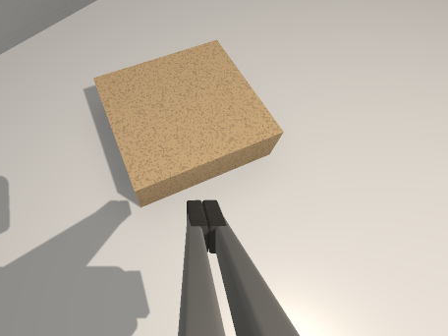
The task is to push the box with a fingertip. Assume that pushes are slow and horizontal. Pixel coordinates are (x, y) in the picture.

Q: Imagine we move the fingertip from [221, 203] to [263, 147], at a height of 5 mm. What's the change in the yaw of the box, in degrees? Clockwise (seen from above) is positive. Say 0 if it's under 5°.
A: -9
